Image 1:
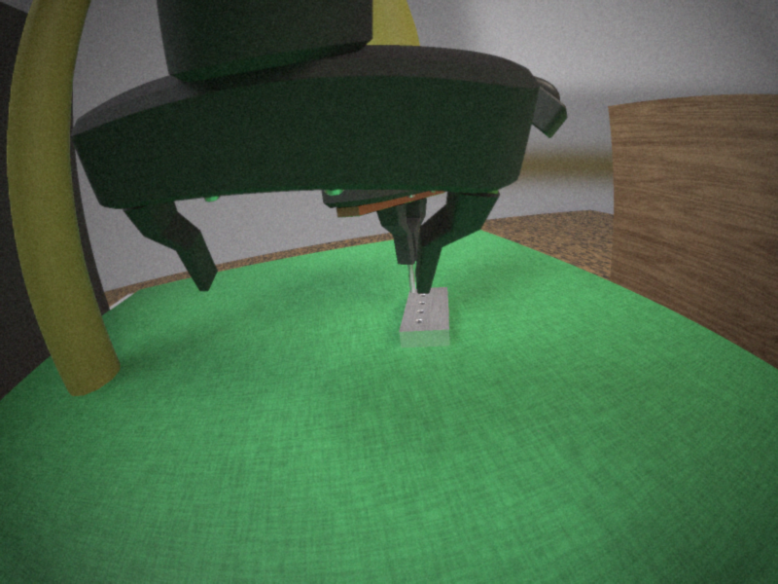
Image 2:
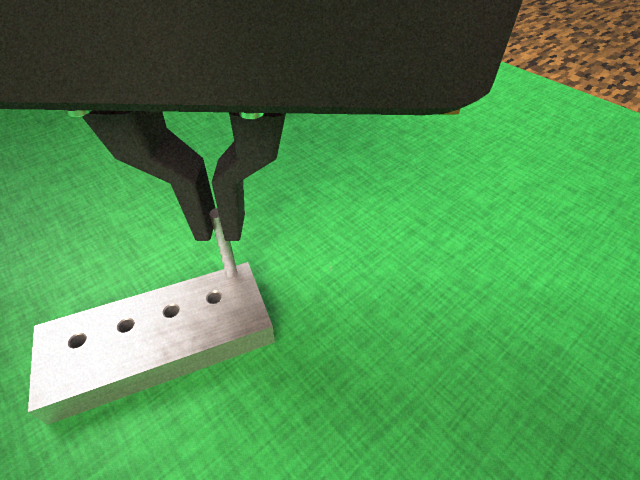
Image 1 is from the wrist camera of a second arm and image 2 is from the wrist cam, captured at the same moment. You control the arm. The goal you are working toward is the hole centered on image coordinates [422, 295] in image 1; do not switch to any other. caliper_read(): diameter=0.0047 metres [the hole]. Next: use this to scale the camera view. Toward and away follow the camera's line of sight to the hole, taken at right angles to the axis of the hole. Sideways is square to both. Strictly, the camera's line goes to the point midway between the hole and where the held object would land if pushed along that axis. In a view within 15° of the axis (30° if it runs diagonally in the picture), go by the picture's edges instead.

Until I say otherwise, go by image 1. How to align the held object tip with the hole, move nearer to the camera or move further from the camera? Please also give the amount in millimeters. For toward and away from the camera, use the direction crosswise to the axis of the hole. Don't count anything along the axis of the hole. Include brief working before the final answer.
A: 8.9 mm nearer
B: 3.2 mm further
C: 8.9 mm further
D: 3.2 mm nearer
Image 1: tip at (412, 291), hole at (422, 295)
Image 2: tip at (231, 272), hole at (214, 297)
Let g be the gap along the axis, d the offset away from image 1's camera, and s the offset to the right in image 1
s ≈ -7.0 mm
In image 1 it looks 3.4 mm out along the axis: 0.93 g + 0.36 d + 0.01 s = 3.4
In image 2 it looks 8.3 mm across the axis (right is positive): 1.0 d + 0.08 s = 8.3
Solving: g = 0.3 mm, d = 8.9 mm
=> A
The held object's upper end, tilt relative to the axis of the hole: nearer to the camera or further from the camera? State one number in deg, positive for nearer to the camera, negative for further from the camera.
1
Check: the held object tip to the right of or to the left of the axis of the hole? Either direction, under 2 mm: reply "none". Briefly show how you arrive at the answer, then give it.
Tip at (412, 291), hole at (422, 295)
Gap along the axis ≈ 0.2 mm
Pushed straight in, it lands at (412, 292)
Its miss has a component of 9.4 px to the left
Scale that way ≈ 1.34 px/mm
Offset = 9.4 / 1.34 = 7.0 mm
=> Left
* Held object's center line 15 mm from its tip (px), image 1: (411, 273)
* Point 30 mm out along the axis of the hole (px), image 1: (418, 255)
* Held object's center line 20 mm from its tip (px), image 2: (222, 235)
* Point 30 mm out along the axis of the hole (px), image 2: (195, 237)
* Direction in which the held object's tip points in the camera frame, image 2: [-0.02, 0.67, 0.75]
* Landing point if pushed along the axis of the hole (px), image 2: (231, 273)
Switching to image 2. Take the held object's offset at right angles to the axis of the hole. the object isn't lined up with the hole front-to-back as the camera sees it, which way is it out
back, away from the camera
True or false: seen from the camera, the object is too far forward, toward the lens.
False
